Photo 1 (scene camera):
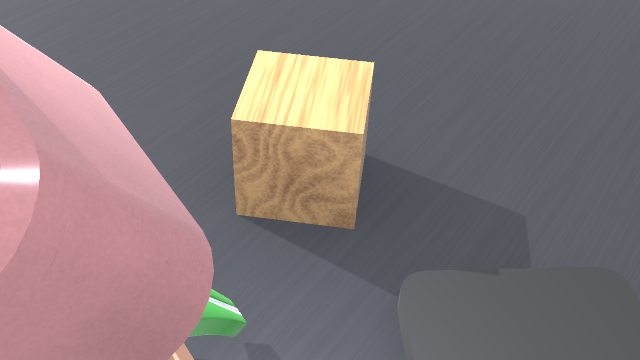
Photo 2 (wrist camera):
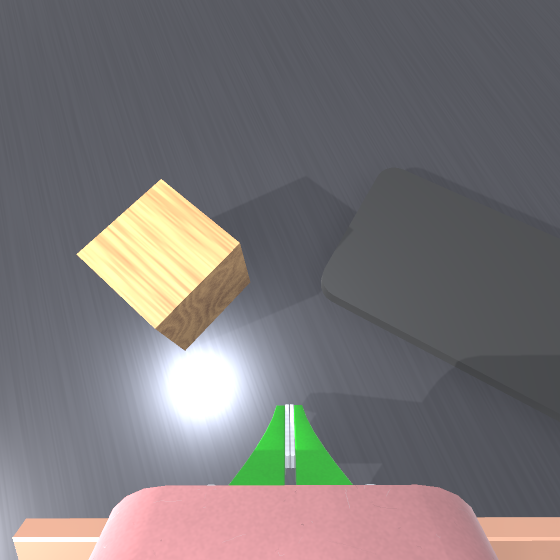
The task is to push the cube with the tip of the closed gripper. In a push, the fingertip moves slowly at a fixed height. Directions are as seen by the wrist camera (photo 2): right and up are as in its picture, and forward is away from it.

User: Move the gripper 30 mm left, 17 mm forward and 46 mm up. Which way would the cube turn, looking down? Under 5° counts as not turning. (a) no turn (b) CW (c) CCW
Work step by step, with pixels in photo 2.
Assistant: The push goes from (289, 410) to (215, 284).
In photo 2, it goes mostly up.
The center of mass is at (173, 269). Projected to the push's height, it's at (181, 280).
The push's line passes right of the center of mass.
Pushing up, right of the center of mass, turns it counterclockwise.
Answer: c

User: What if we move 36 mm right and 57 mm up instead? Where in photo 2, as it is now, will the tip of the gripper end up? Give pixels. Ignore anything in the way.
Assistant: (387, 254)

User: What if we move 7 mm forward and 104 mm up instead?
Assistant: (289, 132)
